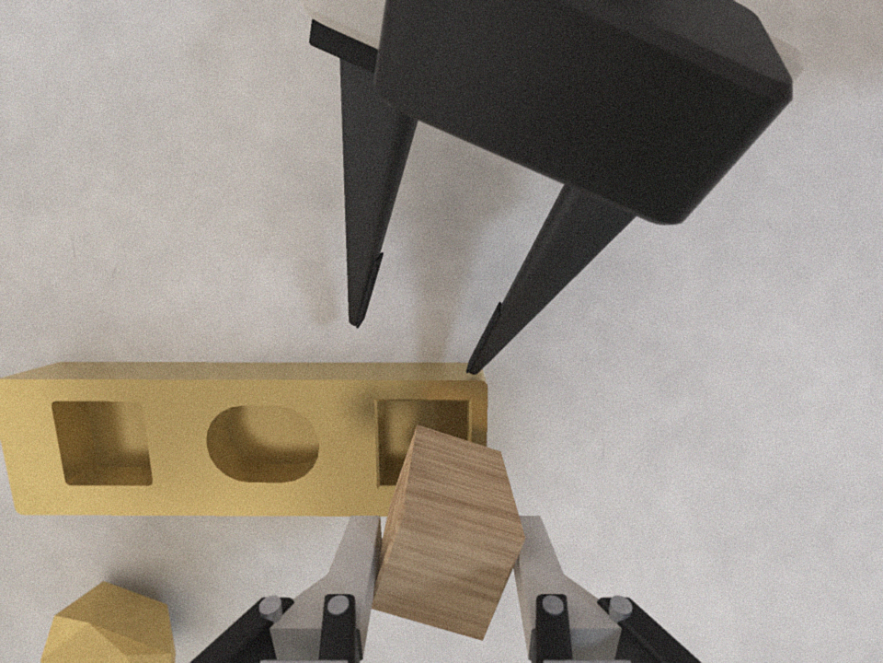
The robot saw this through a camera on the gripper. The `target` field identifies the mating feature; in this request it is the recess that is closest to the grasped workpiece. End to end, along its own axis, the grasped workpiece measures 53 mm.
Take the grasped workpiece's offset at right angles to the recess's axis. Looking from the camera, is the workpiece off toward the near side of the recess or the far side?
Far side

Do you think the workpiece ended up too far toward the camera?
No

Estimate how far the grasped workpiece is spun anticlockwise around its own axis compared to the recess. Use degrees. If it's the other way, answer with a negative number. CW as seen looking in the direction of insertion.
-19

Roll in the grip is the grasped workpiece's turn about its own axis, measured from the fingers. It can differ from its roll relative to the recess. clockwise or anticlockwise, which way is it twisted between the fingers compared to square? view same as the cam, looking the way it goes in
clockwise

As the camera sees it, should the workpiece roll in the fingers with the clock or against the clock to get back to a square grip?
against the clock

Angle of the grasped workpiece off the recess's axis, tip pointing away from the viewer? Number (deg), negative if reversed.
0

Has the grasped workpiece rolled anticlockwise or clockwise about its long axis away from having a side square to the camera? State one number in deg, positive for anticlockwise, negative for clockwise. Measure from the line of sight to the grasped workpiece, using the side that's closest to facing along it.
-19
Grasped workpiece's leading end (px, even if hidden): [445, 475]
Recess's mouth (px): [423, 445]
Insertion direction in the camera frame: [0.01, -0.20, 0.98]
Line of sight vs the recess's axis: 24 deg
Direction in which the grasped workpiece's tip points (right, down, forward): [0.00, -0.20, 0.98]
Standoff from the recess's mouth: 8.2 mm
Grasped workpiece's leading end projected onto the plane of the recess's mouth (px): [445, 465]
